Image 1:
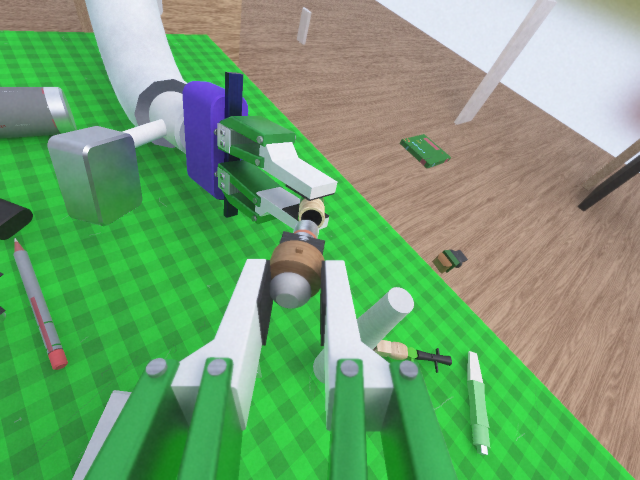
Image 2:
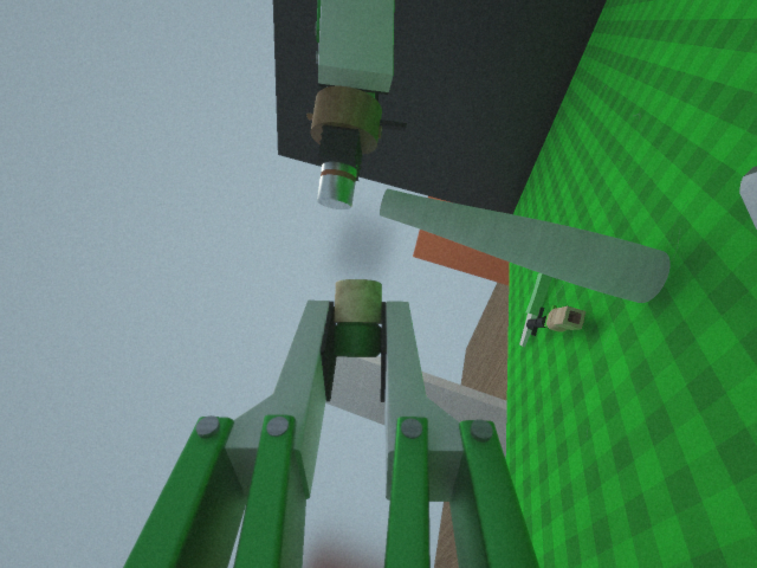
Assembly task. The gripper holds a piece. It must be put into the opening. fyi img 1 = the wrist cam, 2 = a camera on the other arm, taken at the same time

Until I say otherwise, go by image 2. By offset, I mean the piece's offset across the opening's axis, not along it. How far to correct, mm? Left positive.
-9 mm
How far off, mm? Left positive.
9 mm
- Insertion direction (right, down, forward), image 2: [-0.01, 0.98, -0.18]
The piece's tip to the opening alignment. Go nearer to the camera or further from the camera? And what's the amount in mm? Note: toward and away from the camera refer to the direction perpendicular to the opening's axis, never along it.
Further, 2 mm
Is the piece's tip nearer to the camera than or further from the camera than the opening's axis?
Nearer
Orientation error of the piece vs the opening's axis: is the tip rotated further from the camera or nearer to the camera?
Further
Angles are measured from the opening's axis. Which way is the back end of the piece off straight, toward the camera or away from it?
Toward the camera, by 8°.
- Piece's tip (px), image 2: (334, 204)
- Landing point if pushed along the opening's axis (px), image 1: (308, 204)
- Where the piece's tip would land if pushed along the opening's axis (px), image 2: (331, 281)
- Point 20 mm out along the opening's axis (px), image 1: (310, 237)
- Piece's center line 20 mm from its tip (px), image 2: (342, 149)
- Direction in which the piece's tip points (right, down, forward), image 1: [0.13, -0.63, 0.76]
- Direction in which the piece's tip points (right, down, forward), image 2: [-0.14, 0.99, -0.06]
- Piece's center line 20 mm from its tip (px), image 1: (299, 255)
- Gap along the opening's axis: 27 mm
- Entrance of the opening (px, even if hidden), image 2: (358, 283)
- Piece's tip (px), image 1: (307, 229)
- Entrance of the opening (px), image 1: (311, 218)
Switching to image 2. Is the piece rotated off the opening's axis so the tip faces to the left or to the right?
Left
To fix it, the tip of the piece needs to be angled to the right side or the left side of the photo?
It needs to be angled to the right side.
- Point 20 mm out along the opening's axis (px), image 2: (360, 227)
